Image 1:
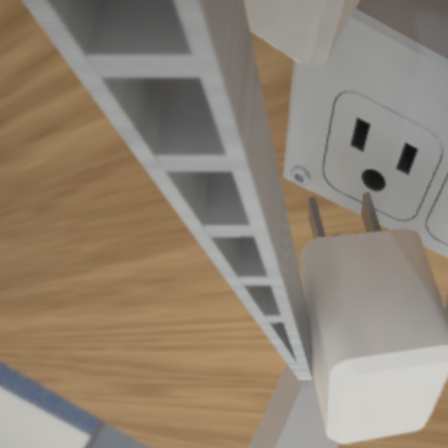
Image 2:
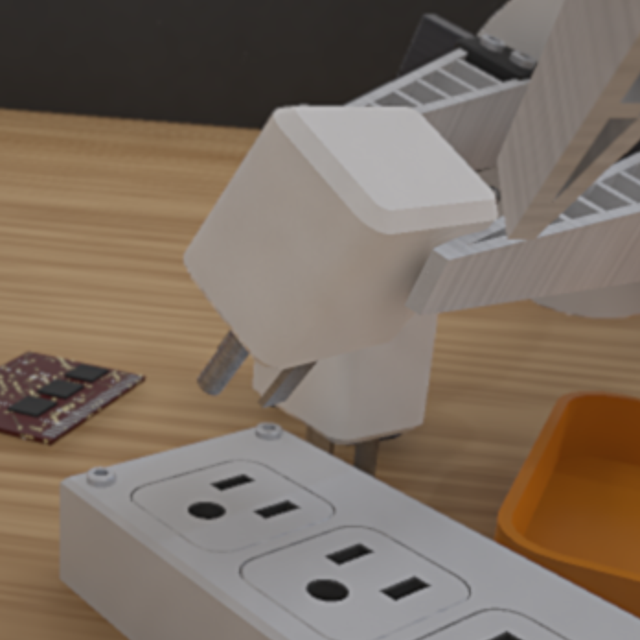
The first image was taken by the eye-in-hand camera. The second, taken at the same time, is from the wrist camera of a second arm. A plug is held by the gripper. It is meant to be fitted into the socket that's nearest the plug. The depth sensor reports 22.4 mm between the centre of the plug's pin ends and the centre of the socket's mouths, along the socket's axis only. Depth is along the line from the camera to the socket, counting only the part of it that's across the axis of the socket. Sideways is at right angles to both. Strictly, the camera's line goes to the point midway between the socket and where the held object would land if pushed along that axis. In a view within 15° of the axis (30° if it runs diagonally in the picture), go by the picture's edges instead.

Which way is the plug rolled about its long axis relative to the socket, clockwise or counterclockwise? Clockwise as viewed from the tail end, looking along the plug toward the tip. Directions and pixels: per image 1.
Counterclockwise
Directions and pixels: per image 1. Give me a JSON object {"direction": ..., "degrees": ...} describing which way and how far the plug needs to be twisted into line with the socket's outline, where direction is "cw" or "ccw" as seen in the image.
{"direction": "cw", "degrees": 8}
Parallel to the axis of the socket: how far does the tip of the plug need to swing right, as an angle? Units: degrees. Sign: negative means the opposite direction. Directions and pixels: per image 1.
30
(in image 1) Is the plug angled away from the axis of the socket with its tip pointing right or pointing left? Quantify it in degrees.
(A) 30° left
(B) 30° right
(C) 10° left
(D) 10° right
A
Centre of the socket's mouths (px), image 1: (378, 163)
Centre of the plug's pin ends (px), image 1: (337, 221)
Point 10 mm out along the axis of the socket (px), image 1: (366, 191)
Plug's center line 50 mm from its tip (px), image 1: (387, 402)
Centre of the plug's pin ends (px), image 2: (230, 380)
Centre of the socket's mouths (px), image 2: (232, 502)
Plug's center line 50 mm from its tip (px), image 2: (395, 160)
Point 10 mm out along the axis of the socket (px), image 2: (236, 452)
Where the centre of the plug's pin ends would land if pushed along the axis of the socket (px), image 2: (223, 495)
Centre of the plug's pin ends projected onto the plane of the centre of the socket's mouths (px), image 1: (368, 156)
